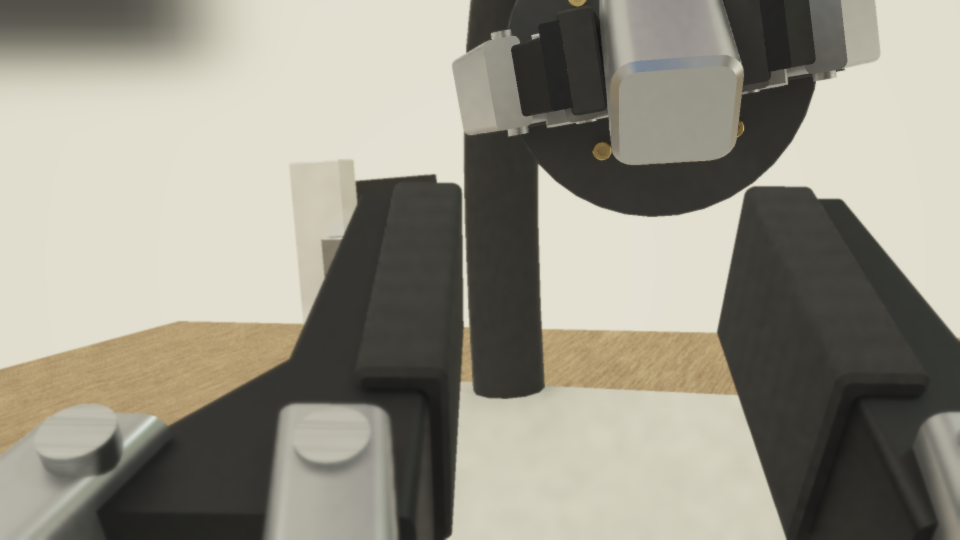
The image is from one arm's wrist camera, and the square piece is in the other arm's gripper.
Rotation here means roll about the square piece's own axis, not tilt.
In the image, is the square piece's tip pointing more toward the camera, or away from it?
toward
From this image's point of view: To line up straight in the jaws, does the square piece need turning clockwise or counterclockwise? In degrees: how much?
7.8° counterclockwise
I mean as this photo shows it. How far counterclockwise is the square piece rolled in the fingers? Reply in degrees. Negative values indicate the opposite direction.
-7.8
